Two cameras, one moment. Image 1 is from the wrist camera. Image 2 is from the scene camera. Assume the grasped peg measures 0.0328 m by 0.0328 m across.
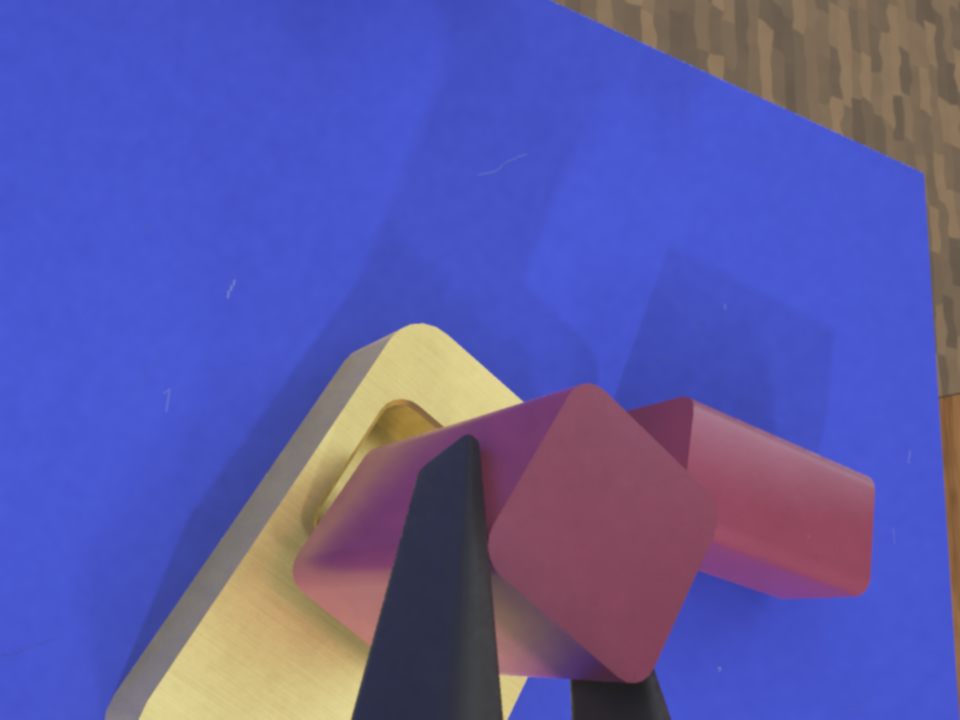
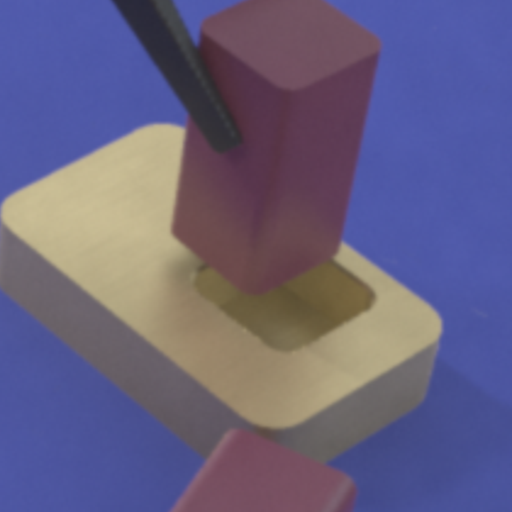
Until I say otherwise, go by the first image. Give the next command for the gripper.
Shift the grasped peg 8.2 mm toward the top of the picture and 10.2 mm away from the viewer. Then push it straight in.
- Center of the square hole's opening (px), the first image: (417,510)
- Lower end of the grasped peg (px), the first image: (395,556)
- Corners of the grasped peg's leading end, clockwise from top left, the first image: (377,437), (494,539), (412,679), (282,576)
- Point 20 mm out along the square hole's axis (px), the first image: (470,500)
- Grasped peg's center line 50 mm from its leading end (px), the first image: (548,537)
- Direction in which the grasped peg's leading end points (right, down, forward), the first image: [-0.54, 0.21, 0.82]
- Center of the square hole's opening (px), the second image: (283,288)
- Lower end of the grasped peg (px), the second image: (254,239)
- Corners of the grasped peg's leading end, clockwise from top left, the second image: (162,228), (257,180), (347,250), (251,300)
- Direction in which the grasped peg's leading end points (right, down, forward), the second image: [0.01, 0.76, 0.65]
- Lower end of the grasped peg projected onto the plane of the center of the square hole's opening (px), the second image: (251,257)
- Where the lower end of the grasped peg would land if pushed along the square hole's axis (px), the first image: (379,558)
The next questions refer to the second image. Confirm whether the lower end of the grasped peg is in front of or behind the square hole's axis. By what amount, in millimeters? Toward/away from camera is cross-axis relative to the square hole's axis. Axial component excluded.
Behind, 9.4 mm
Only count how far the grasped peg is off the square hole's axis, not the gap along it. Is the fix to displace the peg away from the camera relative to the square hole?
No
